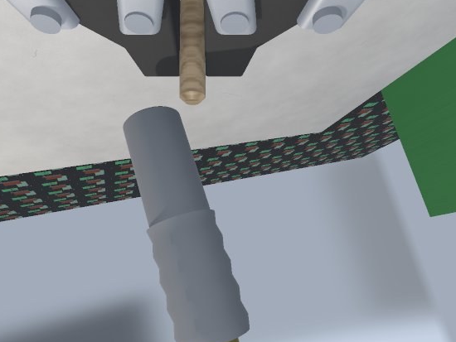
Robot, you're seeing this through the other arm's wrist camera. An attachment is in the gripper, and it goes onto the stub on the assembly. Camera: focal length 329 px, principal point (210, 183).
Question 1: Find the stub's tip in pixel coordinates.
(192, 102)
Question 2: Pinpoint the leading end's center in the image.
(151, 121)
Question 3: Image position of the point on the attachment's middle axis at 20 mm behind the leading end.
(177, 208)
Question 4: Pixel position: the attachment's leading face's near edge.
(148, 106)
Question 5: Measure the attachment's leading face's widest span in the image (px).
58
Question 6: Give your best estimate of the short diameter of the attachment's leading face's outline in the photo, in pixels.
28
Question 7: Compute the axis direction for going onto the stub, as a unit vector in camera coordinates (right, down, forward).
[-0.01, -0.99, 0.15]
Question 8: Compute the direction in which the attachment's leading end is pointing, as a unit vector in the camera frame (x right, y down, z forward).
[-0.30, -0.92, 0.26]
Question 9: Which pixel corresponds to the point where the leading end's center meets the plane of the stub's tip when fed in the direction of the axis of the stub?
(152, 108)
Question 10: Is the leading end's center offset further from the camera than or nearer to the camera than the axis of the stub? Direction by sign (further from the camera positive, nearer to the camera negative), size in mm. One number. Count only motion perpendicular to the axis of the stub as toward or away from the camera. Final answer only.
4.2
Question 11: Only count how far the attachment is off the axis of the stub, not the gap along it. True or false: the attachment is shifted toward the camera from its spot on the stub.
False
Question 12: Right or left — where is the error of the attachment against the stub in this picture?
Left
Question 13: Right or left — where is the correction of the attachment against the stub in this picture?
Right
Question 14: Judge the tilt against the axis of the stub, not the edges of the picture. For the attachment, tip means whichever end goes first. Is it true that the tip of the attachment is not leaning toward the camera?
Yes
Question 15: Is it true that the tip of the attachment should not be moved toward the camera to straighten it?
No
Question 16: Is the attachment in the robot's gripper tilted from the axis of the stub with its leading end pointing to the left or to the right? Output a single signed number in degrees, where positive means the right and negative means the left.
-16
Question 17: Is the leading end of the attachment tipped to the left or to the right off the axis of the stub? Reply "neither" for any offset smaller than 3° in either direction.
Left
